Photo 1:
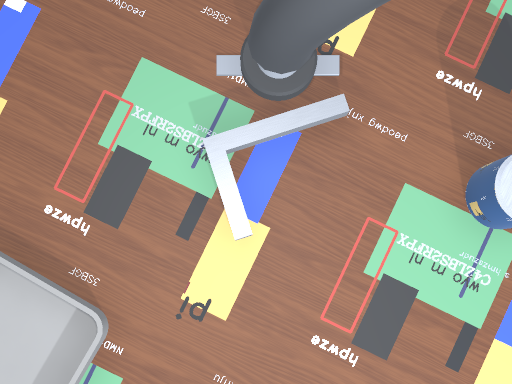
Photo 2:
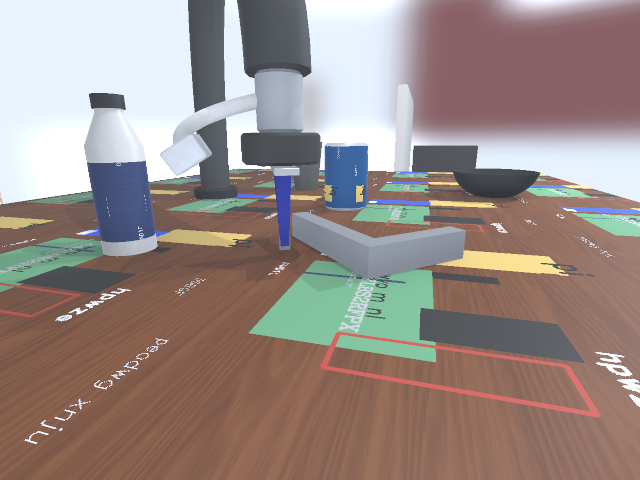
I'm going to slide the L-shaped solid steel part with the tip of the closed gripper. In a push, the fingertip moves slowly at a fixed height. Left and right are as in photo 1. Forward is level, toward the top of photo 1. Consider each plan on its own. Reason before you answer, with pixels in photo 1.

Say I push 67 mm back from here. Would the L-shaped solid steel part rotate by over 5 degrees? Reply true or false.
Center of mass: (259, 152)
Path: (275, 84) to (275, 143)
Looking along the push, its line passes 18 mm left of the center of mass.
Pushing on the left turns it clockwise.
Answer: true

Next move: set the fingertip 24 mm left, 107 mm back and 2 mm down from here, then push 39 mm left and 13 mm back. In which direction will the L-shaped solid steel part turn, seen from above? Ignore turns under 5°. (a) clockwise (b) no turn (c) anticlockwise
Center of mass: (259, 152)
Path: (253, 180) to (218, 191)
Looking along the push, its line passes 26 mm left of the center of mass.
Pushing on the left turns it clockwise.
Answer: a

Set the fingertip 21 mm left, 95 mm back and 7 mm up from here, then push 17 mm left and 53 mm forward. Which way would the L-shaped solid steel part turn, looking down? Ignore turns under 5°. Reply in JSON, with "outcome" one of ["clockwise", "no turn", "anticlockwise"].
Center of mass: (259, 152)
Path: (256, 168) to (241, 120)
Looking along the push, its line passes 8 mm left of the center of mass.
Pushing on the left turns it clockwise.
Answer: {"outcome": "clockwise"}

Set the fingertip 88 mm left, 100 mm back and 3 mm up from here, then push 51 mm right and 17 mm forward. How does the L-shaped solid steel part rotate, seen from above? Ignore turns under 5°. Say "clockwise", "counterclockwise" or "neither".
Center of mass: (259, 152)
Path: (196, 172) to (242, 158)
The line of the push goes through the center of mass.
That leaves almost no lever to turn it.
Answer: neither
